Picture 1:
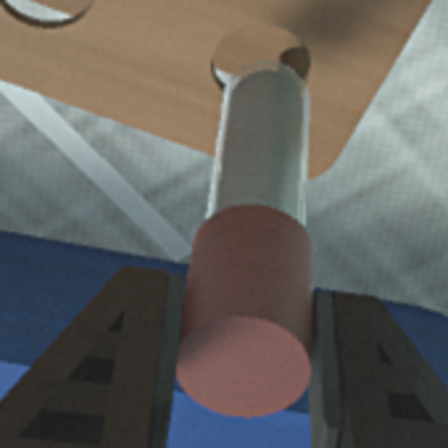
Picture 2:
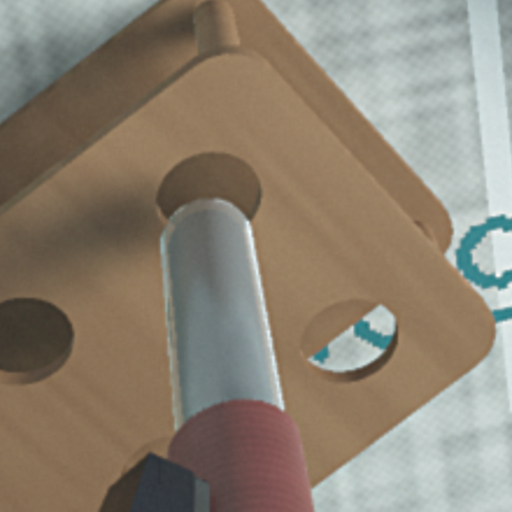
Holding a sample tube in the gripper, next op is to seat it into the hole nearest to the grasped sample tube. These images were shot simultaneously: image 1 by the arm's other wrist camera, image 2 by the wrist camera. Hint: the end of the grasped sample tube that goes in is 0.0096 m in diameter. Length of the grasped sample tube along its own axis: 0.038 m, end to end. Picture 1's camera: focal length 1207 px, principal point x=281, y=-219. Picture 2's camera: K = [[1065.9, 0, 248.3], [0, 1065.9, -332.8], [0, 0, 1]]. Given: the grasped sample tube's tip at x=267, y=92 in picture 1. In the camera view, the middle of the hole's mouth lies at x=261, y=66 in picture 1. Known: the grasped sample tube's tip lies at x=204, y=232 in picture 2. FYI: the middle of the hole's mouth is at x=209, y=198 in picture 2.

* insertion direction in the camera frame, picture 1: [0.02, -0.41, 0.91]
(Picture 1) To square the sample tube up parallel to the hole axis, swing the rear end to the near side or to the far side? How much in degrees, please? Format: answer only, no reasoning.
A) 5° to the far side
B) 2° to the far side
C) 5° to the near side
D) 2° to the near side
B
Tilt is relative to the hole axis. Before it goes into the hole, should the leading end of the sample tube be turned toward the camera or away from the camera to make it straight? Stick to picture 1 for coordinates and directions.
toward
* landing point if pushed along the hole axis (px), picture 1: x=268, y=64
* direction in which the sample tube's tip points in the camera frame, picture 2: [-0.14, -0.26, 0.95]
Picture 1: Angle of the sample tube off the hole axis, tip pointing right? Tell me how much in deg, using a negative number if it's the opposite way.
2
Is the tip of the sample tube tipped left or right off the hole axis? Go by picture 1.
right
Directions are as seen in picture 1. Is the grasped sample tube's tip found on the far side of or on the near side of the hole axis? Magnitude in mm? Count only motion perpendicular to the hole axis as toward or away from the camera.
0 mm
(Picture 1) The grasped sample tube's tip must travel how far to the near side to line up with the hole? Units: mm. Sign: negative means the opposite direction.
0
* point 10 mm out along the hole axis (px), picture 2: x=218, y=266
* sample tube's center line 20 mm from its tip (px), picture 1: x=256, y=219
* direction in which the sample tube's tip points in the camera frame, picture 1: [0.05, -0.38, 0.92]
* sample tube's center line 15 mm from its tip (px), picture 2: x=221, y=356
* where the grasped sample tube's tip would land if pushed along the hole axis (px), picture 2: x=200, y=198
